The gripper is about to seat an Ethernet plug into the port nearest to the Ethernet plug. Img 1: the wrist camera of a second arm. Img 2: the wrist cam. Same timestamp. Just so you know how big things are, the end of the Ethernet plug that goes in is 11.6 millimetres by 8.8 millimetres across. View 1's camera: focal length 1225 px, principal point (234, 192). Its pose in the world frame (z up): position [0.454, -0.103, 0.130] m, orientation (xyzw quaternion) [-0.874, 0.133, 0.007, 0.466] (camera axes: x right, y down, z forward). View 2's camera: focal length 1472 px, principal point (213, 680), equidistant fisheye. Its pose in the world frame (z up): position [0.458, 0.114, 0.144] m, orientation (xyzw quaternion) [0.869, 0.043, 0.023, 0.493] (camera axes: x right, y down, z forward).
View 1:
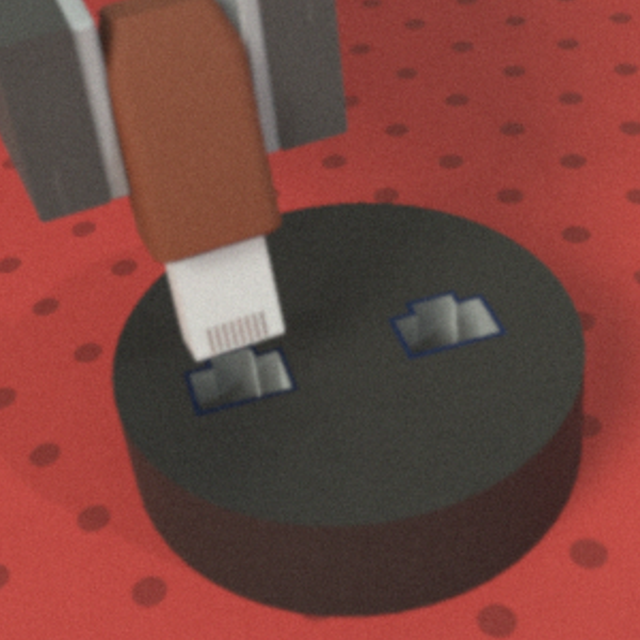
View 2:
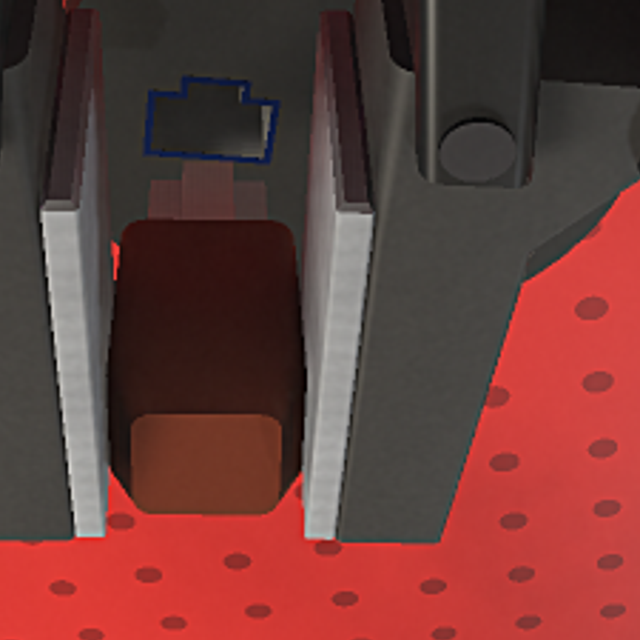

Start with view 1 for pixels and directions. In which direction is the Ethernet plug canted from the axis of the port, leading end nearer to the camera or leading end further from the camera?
nearer
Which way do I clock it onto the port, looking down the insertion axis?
Clockwise
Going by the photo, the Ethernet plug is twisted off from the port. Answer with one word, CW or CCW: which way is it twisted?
CCW
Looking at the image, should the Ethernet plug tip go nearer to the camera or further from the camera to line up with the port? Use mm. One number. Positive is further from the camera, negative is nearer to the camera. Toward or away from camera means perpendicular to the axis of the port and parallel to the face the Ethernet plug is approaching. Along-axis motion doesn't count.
2.7
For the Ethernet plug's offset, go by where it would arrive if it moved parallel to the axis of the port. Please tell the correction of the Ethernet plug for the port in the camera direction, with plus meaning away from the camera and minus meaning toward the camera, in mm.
+2.7 mm
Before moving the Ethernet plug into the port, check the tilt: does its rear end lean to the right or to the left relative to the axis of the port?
left
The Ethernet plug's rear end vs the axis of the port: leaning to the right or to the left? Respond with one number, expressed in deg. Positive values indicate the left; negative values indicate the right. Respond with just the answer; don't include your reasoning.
3
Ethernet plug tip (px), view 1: (234, 336)
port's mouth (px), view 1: (239, 381)
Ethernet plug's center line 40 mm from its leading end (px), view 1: (163, 36)
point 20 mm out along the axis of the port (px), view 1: (218, 264)
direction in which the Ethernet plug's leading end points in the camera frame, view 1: [0.20, 0.91, 0.36]
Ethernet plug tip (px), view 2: (207, 208)
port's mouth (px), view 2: (210, 127)
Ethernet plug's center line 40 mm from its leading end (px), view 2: (206, 434)
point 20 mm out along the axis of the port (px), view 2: (209, 252)
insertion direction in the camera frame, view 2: [0.00, -0.86, 0.51]
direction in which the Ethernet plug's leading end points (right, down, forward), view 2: [0.00, -0.71, 0.70]
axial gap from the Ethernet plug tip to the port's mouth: 10.2 mm
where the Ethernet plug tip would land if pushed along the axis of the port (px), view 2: (208, 147)
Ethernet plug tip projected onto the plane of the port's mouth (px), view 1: (244, 394)
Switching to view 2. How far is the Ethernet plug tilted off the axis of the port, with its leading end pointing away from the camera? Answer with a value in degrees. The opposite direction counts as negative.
14
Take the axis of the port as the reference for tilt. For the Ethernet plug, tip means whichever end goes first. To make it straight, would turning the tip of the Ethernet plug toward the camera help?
Yes
